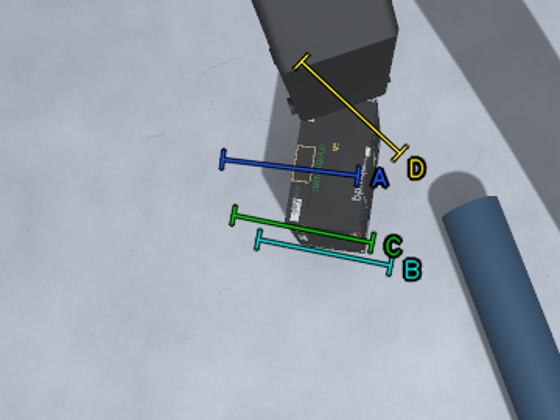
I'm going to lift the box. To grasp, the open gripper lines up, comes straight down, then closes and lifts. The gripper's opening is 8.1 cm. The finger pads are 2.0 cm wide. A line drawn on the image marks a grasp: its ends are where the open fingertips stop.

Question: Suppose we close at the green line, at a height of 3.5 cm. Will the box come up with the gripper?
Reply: Yes.
